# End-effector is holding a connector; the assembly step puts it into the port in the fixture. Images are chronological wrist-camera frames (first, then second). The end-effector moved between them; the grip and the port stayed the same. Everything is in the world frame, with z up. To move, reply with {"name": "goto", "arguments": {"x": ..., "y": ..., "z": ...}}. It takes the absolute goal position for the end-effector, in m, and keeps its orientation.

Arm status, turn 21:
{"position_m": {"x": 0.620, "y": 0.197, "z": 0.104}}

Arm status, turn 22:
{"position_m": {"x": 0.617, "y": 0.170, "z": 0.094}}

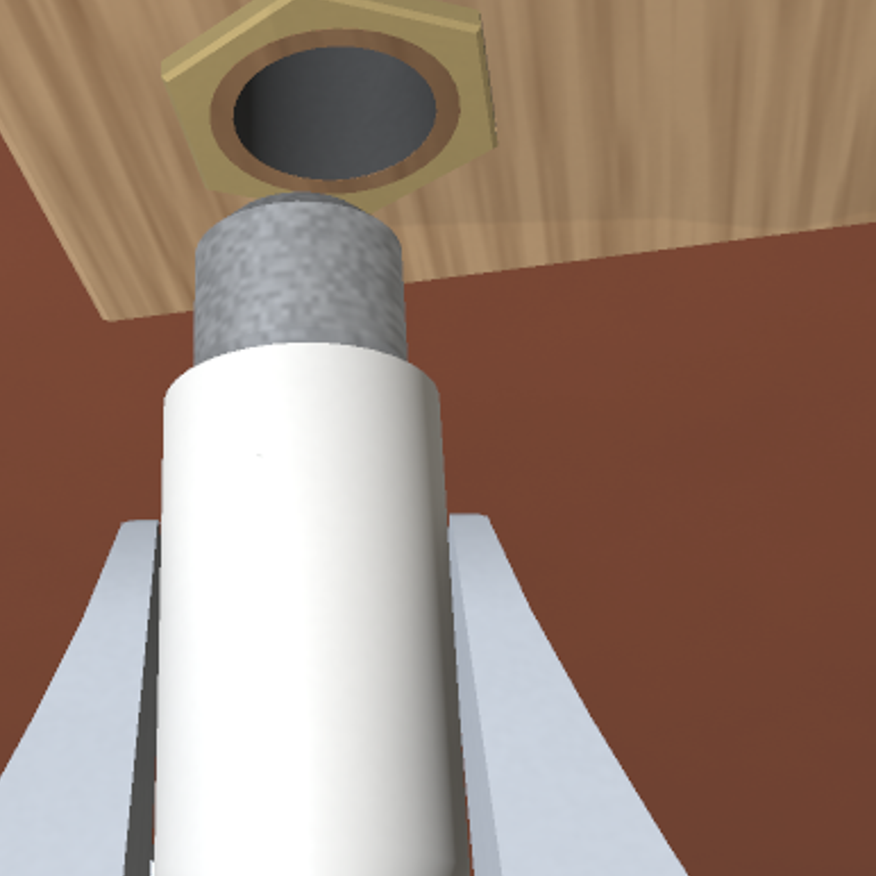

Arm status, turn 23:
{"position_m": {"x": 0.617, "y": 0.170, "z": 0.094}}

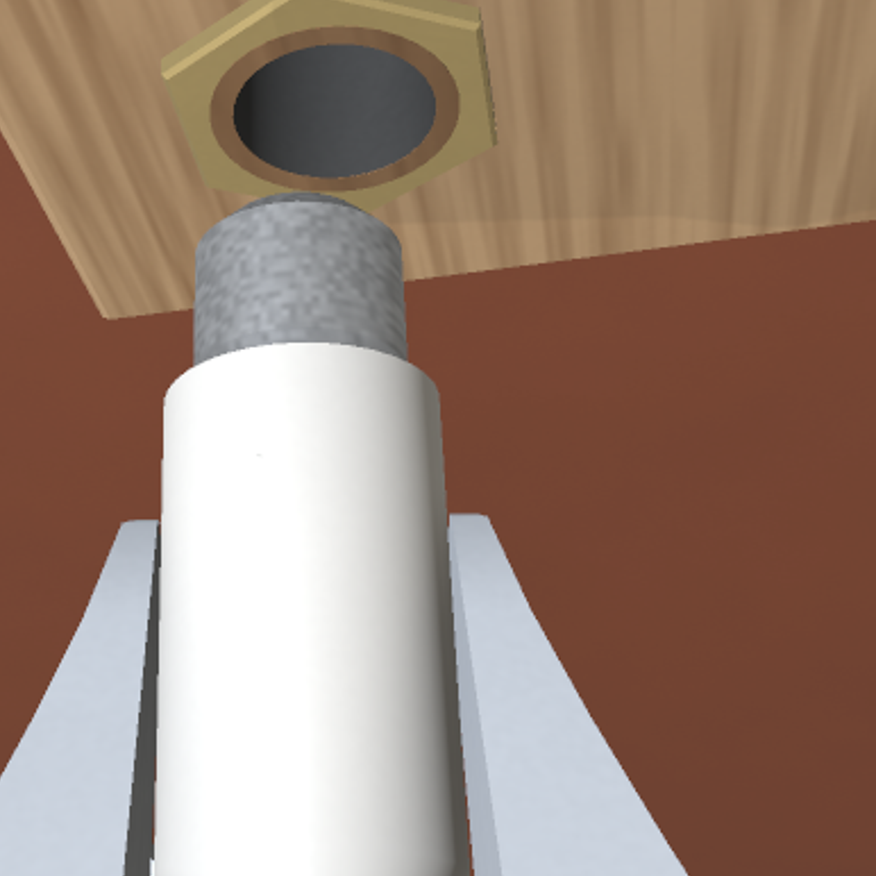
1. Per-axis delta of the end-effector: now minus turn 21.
{"x": -0.003, "y": -0.027, "z": -0.010}
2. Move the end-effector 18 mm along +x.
{"name": "goto", "arguments": {"x": 0.635, "y": 0.170, "z": 0.094}}
